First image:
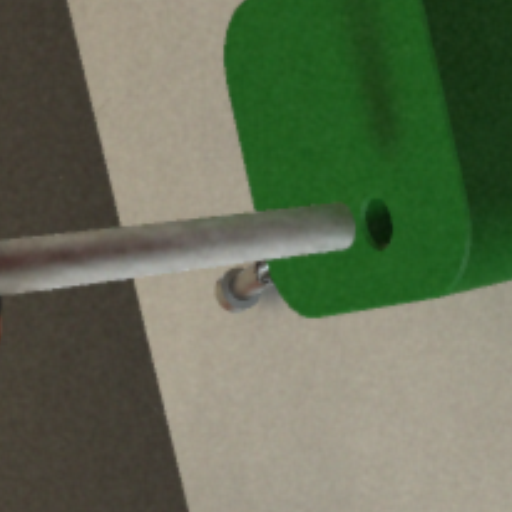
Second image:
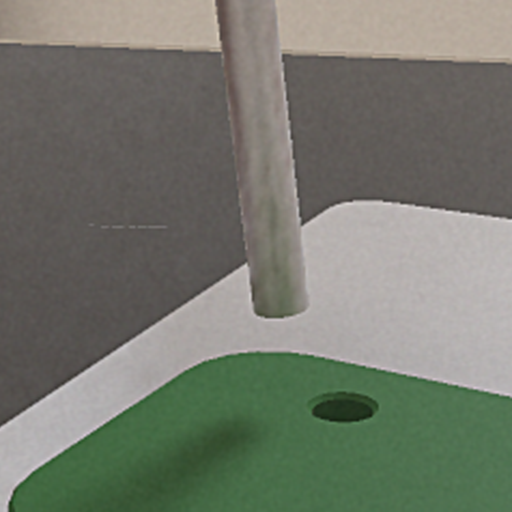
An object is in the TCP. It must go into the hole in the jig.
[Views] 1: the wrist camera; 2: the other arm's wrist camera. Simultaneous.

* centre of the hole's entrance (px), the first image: (375, 222)
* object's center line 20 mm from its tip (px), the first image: (208, 242)
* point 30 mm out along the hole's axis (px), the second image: (346, 139)
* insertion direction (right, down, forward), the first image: [0.88, -0.18, 0.44]

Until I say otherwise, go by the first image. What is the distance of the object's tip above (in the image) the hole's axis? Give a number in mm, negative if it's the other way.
0.5
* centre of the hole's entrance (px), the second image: (342, 406)
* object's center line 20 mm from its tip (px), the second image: (260, 130)
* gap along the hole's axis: 10.2 mm

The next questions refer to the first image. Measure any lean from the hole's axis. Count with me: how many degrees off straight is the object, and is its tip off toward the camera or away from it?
5 degrees, away from the camera.
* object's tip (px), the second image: (281, 307)
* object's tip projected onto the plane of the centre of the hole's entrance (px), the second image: (281, 393)

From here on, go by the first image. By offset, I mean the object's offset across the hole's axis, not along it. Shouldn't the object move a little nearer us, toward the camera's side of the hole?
No

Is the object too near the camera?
Yes
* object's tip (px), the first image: (340, 225)
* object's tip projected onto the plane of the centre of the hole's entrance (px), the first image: (405, 212)

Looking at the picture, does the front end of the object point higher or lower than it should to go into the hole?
lower

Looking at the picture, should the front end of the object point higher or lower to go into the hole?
higher
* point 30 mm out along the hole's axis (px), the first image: (181, 261)
